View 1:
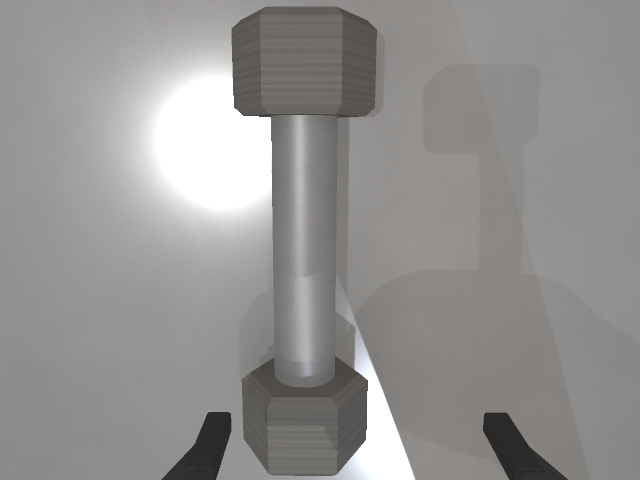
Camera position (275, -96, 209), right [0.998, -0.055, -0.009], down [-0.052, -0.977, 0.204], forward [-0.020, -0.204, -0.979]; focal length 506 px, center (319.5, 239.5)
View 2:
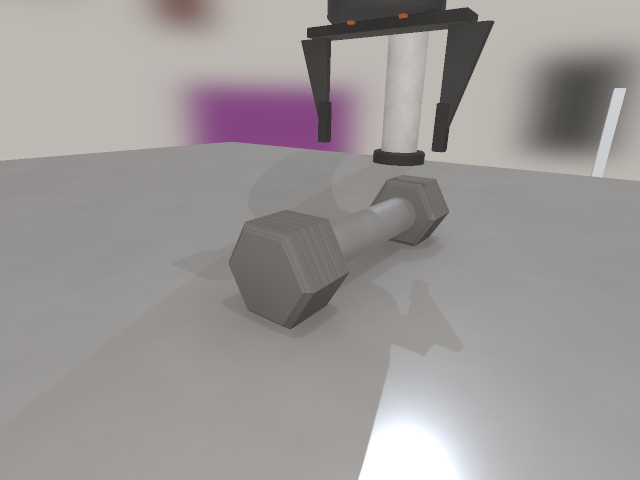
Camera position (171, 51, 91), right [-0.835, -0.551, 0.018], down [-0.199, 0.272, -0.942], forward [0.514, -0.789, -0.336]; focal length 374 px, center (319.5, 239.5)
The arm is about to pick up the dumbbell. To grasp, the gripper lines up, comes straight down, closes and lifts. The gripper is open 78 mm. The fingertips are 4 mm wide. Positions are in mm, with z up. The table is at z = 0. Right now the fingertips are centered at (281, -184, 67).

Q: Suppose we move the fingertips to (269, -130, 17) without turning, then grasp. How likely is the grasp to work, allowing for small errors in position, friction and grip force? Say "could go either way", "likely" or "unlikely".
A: likely

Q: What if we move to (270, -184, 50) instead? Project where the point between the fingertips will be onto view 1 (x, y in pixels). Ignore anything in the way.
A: (323, 395)

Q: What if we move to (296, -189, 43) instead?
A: (396, 395)

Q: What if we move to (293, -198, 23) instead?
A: (381, 389)

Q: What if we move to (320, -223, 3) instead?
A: (439, 416)

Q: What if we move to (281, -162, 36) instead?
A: (349, 318)

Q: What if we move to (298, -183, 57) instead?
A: (408, 399)

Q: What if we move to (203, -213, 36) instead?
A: (152, 452)

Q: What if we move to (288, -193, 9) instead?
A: (366, 364)
